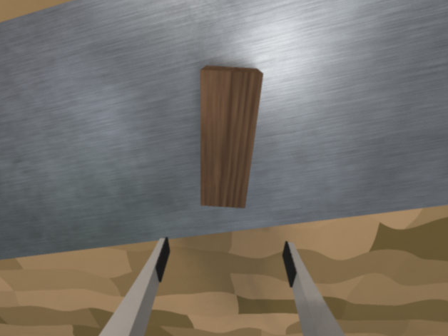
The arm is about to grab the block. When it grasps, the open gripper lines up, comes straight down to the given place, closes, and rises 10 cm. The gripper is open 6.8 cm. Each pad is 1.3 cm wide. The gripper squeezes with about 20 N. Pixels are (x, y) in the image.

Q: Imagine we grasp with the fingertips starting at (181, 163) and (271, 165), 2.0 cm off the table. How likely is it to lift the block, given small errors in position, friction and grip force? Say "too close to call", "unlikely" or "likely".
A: likely
